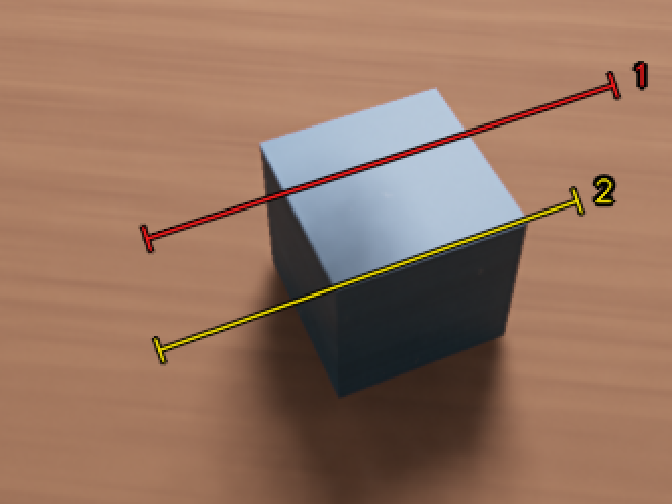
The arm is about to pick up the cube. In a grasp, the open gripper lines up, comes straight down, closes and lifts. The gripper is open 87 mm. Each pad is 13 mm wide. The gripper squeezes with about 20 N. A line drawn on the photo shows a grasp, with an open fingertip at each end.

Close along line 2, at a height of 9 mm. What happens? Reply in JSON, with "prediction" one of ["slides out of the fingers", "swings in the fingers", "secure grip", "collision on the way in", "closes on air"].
{"prediction": "secure grip"}
